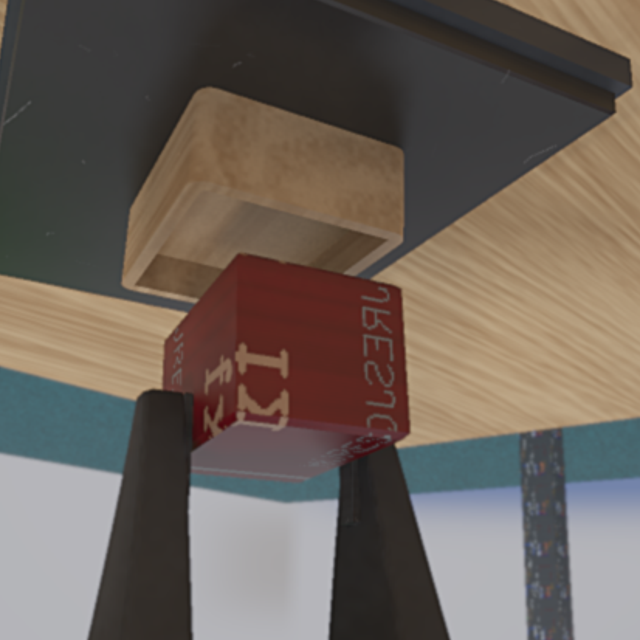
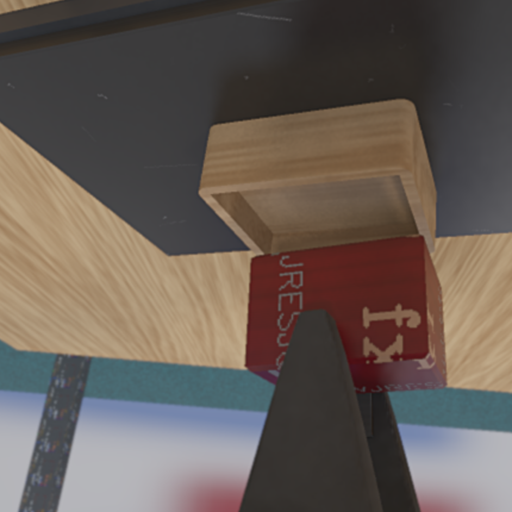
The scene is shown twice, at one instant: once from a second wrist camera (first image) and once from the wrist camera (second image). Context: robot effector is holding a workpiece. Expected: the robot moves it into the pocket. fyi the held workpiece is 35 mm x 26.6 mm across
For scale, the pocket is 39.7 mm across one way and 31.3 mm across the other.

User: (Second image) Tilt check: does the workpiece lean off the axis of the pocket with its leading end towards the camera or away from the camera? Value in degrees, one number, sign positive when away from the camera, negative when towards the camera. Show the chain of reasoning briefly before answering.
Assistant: If it were straight, the workpiece would be seen about 66° from end-on
It's seen about 66° from end-on
Its back end leans 66 - 66 = 0°
Answer: 0
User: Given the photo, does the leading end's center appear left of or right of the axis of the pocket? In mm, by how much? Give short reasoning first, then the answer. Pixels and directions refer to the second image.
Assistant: Leading end at (351, 270), pocket at (324, 224)
Gap along the axis ≈ 10.6 mm
Pushed straight in, it lands at (355, 226)
Its miss has a component of 30.6 px right
Scale that way ≈ 4.53 px/mm
Offset = 30.6 / 4.53 = 6.8 mm
Answer: Right, 6.8 mm
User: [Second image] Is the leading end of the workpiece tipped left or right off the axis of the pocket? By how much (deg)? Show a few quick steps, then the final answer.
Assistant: Leading end at (351, 270)
20 mm back along its center line: (352, 360)
If it were straight, that would be at (345, 359)
The difference has a component of 7.0 px right
At about 4.91 px/mm, that's 7.0 / 4.91 = 1.4 mm
Its back end leans asin(1.4 / 20) = 4° that way, so its leading end points left
Answer: Left, 4°
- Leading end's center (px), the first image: (273, 311)
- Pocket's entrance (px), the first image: (250, 264)
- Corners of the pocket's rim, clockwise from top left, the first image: (202, 189), (389, 239), (283, 317), (133, 285)
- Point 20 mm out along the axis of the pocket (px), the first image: (243, 374)
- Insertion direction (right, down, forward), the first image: [0.05, -0.96, 0.28]
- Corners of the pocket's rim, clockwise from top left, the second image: (209, 194), (399, 174), (425, 250), (269, 260)
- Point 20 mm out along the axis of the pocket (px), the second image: (316, 308)
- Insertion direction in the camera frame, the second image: [0.07, -0.94, 0.33]
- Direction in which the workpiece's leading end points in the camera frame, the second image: [0.00, -0.95, 0.33]
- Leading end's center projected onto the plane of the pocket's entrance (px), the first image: (276, 253)
